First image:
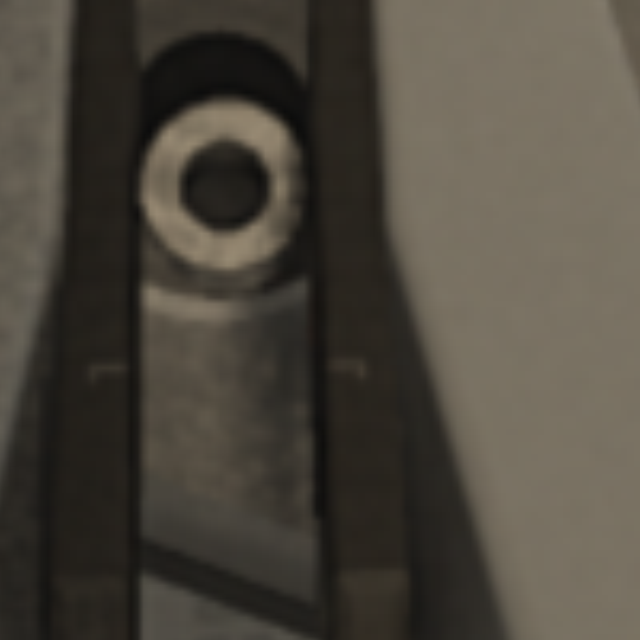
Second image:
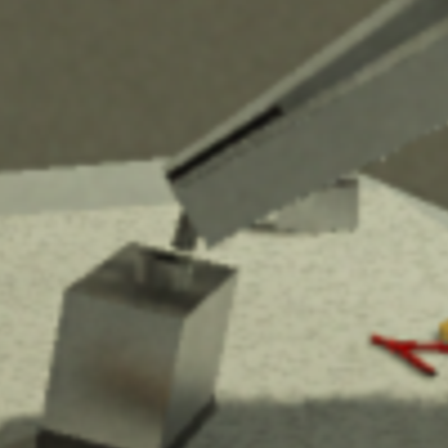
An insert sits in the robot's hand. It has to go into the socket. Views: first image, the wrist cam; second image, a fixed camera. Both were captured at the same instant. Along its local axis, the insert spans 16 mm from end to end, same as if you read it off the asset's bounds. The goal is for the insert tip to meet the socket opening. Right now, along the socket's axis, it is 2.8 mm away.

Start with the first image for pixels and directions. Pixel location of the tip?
[225, 211]
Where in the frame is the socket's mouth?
[219, 124]
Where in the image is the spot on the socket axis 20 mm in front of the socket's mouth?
[224, 28]
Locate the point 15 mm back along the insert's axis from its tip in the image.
[225, 187]
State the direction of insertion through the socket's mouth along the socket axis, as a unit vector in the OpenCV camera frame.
[-0.03, 0.30, 0.95]
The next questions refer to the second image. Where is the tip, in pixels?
[182, 248]
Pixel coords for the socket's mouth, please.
[165, 256]
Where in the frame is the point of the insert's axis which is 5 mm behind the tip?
[188, 230]
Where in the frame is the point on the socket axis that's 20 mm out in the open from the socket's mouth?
[179, 182]
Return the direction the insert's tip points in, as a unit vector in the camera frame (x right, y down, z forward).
[-0.27, 0.92, 0.27]
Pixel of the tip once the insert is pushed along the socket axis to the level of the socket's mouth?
[180, 259]
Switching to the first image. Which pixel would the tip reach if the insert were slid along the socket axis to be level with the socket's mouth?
[224, 222]
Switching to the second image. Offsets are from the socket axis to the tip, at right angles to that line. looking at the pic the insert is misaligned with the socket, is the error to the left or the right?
to the right
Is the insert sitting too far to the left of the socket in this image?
No
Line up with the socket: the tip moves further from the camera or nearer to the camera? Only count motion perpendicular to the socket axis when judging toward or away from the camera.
nearer
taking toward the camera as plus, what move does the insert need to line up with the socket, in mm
+0.9 mm
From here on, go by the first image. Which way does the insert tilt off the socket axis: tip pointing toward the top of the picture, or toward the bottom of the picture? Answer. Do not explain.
up
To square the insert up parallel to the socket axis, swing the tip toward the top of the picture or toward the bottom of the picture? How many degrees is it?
down, 6 degrees
